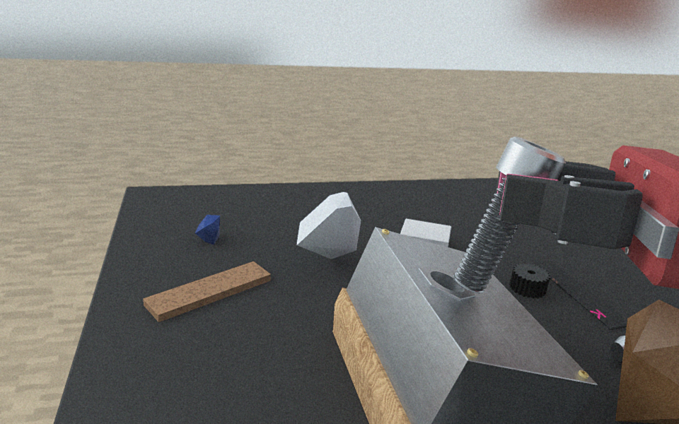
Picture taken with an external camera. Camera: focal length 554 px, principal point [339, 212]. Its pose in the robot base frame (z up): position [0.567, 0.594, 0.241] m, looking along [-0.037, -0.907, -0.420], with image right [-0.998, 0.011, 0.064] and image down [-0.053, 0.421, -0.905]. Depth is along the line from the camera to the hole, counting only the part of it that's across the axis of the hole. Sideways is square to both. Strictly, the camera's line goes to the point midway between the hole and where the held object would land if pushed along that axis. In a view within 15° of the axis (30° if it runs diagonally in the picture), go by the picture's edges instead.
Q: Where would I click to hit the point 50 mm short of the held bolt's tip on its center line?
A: [508, 207]
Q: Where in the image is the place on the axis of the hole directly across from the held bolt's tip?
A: [449, 276]
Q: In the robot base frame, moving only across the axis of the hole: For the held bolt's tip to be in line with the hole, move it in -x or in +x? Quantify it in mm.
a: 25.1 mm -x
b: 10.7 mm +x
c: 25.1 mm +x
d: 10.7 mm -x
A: b
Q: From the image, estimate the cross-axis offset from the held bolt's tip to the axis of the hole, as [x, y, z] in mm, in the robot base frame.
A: [10.7, -1.9, 3.5]
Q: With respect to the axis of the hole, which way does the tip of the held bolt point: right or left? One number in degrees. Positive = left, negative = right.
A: -1.1
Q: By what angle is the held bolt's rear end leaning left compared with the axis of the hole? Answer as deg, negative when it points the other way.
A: 1.1
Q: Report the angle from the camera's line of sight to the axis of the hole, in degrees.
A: 70.3°
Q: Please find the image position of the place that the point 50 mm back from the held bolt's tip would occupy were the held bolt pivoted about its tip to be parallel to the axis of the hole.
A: [509, 208]
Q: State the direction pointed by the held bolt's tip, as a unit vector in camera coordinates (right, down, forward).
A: [-0.36, 0.88, 0.31]
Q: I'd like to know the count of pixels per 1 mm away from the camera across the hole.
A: 0.6
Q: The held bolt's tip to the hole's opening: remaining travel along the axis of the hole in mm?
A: 3.4 mm
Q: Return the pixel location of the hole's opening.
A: [447, 281]
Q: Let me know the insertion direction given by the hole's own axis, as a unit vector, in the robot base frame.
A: [0.32, 0.08, -0.94]
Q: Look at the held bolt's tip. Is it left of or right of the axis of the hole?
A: Right
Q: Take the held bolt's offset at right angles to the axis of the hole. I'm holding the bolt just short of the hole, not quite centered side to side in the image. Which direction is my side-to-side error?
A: Rightward.
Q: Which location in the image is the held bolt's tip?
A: [468, 284]
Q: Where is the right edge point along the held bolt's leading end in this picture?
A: [482, 291]
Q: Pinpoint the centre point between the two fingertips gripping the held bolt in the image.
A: [500, 188]
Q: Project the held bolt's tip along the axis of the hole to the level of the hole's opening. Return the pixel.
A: [465, 289]
